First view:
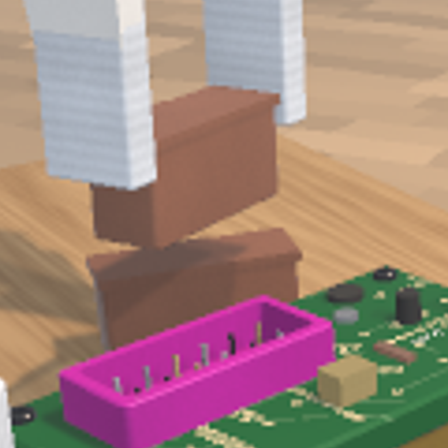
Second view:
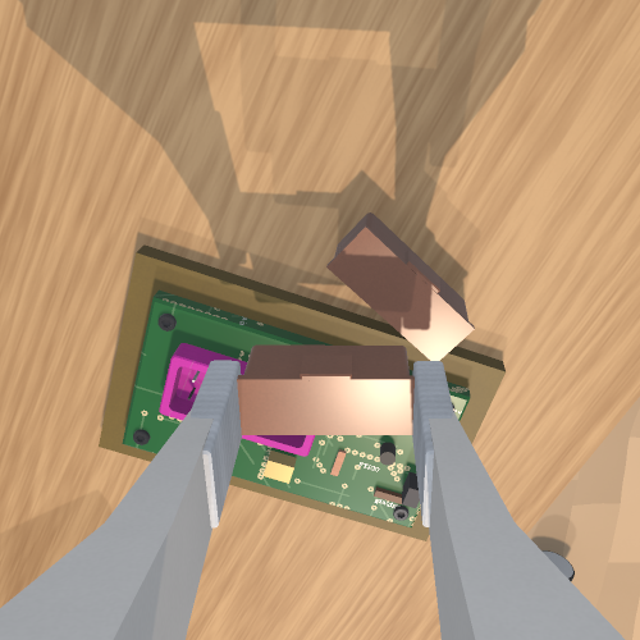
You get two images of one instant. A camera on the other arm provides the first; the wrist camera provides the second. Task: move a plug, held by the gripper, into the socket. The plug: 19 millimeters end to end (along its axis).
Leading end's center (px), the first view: (190, 215)
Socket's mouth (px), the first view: (199, 346)
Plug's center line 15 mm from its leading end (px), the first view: (185, 135)
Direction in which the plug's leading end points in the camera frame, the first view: [-0.01, 0.91, 0.41]
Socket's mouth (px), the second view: (241, 408)
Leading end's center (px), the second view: (329, 370)
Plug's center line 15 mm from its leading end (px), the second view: (327, 399)
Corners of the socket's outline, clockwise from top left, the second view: (178, 364), (316, 407), (301, 449), (168, 409)
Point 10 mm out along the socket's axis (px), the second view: (234, 426)
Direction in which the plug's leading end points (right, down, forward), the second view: [-0.02, -0.46, 0.89]
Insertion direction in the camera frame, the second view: [0.03, -0.45, 0.89]
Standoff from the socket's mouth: 12 mm
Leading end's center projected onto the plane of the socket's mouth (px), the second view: (333, 350)
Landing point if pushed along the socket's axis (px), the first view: (196, 276)
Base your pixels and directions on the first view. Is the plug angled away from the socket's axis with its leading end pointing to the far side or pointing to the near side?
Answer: Near side
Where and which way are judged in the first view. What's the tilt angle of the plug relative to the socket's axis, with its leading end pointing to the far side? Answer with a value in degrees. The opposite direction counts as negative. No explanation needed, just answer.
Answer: -2
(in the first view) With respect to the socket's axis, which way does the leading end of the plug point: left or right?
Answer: Left
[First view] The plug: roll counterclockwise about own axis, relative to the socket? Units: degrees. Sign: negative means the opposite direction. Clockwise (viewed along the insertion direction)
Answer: 18
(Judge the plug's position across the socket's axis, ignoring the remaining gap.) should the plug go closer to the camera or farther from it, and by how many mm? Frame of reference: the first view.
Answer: closer to the camera, 32 mm
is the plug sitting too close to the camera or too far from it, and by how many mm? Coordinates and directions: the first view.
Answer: too far from the camera, 32 mm
